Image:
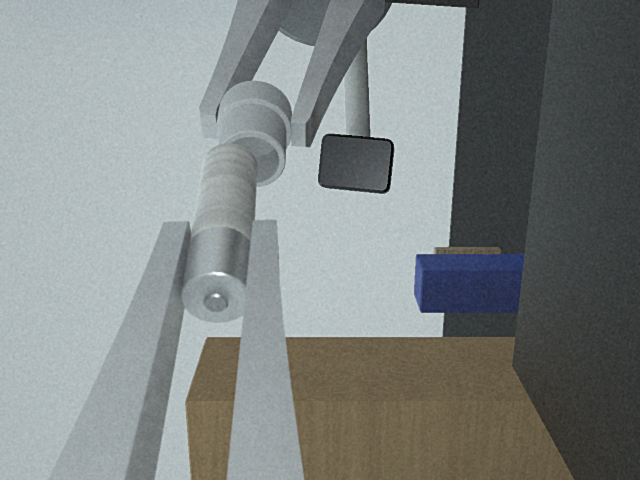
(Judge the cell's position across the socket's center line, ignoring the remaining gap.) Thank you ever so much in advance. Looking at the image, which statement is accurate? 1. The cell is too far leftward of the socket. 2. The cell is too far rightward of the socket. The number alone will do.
1
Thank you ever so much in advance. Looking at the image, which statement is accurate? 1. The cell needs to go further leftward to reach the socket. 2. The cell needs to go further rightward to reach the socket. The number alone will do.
2
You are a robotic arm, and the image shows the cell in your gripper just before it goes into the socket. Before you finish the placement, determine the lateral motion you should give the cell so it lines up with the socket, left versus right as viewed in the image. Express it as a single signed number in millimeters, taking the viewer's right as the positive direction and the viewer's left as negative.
+5 mm
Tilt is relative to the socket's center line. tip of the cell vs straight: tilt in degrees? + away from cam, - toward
+2°
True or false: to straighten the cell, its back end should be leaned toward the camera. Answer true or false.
false
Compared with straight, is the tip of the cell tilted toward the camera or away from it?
The tip is tilted 2° away from the camera.
